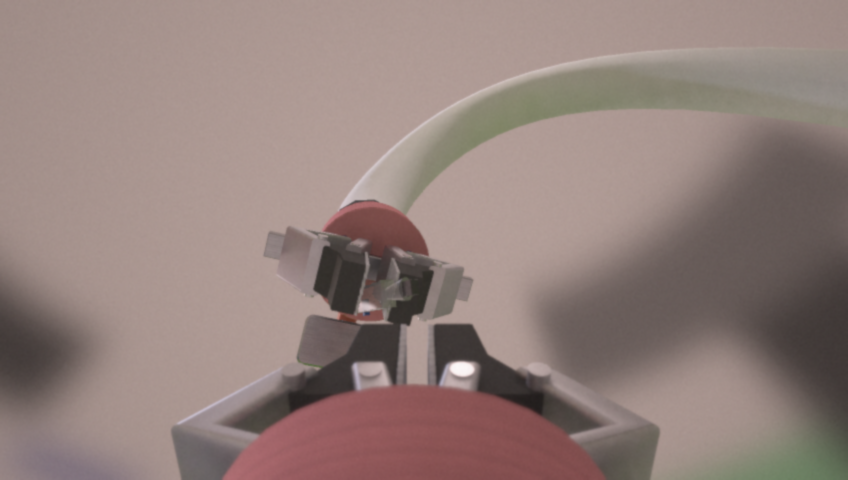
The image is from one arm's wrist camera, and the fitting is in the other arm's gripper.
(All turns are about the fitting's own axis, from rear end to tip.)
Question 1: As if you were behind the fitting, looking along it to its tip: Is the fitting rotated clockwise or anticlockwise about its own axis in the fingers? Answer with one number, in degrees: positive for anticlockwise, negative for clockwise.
-18

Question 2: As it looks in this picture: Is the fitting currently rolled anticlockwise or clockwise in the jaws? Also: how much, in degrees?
18° anticlockwise
